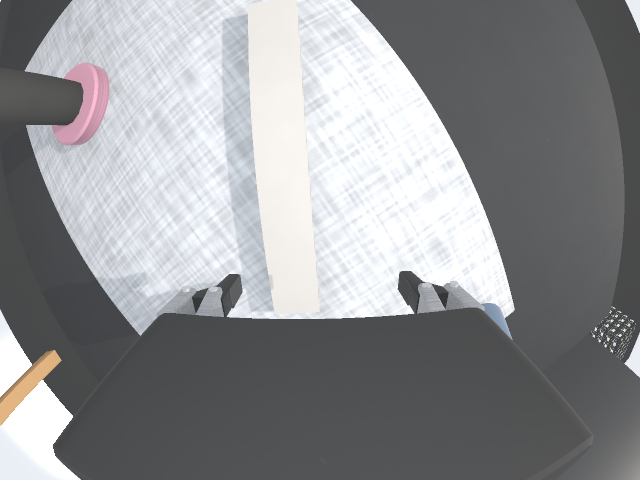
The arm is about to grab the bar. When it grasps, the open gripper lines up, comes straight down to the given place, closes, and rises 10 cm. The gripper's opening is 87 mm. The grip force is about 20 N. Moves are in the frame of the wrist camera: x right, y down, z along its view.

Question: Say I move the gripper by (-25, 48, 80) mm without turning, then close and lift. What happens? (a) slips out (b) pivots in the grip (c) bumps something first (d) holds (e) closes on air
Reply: e

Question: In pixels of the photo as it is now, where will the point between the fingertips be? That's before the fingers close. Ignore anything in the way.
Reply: (291, 321)

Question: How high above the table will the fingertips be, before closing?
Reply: 14 mm

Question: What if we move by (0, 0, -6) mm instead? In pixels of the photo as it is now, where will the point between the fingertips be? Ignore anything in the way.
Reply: (320, 284)

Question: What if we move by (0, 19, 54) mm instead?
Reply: (320, 296)

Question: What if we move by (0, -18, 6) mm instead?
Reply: (320, 248)

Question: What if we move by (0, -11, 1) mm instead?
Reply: (320, 263)

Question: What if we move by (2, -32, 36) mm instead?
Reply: (322, 227)

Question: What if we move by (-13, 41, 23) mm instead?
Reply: (300, 338)

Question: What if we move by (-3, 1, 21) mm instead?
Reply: (315, 279)

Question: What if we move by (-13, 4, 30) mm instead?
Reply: (300, 281)
